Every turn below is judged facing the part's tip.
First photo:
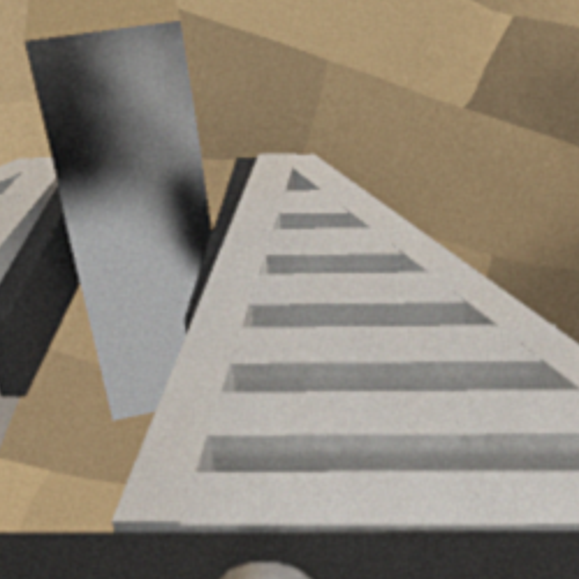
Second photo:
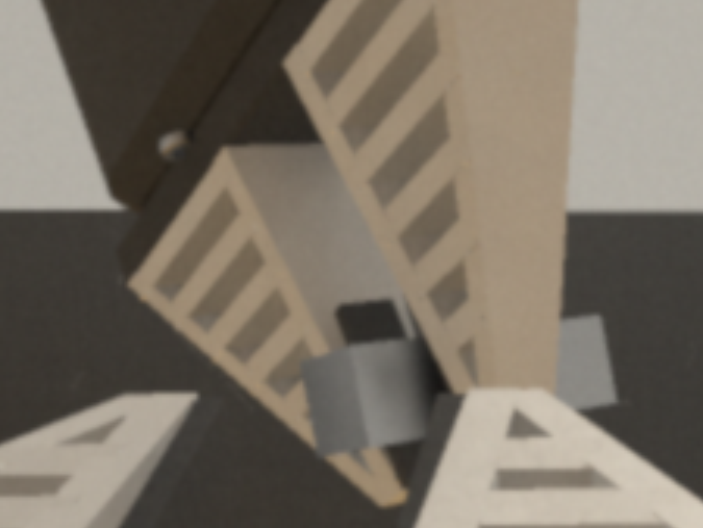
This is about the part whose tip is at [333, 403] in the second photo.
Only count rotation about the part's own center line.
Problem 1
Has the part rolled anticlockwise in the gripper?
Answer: no

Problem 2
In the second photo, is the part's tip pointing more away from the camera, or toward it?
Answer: toward
